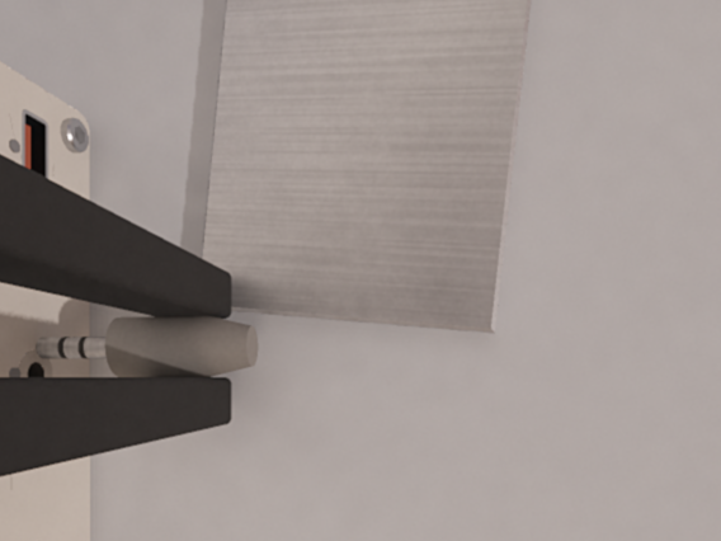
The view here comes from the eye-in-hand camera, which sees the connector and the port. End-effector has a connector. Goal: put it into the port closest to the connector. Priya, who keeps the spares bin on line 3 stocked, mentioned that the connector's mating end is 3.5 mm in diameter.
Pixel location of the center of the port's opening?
x=35, y=374
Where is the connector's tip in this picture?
x=40, y=348
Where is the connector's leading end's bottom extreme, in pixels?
x=40, y=355
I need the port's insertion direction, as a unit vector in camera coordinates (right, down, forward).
[-0.96, 0.00, 0.27]
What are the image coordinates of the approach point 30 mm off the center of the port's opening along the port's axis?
x=205, y=373
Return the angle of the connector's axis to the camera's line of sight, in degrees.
55
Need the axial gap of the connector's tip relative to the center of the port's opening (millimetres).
0.3
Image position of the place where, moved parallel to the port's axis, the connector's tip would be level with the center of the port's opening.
x=39, y=348
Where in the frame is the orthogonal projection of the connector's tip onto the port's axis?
x=37, y=374
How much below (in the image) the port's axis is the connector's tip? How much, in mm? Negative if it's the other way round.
-4.2
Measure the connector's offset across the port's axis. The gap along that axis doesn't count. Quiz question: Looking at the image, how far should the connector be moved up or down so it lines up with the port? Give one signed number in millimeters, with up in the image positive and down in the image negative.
-4.2 mm
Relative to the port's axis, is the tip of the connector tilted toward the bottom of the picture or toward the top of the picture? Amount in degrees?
0°
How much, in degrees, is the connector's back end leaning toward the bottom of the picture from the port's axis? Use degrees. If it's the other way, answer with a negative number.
0
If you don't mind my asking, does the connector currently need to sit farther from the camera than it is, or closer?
closer
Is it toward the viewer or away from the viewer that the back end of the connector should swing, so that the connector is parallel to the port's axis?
toward
